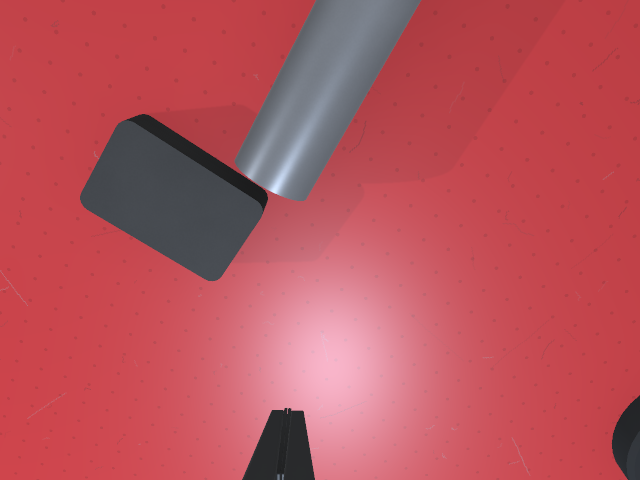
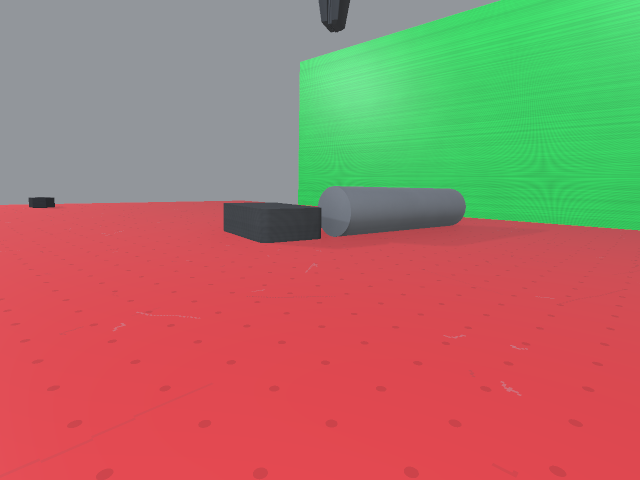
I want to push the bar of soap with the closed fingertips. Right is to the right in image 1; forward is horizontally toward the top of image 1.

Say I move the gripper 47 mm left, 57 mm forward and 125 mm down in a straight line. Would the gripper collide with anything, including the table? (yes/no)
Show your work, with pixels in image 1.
Path of the gripper's tip: [288, 423] to [210, 159]
Height above the table: 128 mm to 3 mm
After 123 mm, a finger hits the bar of soap at [216, 175].
Answer: yes
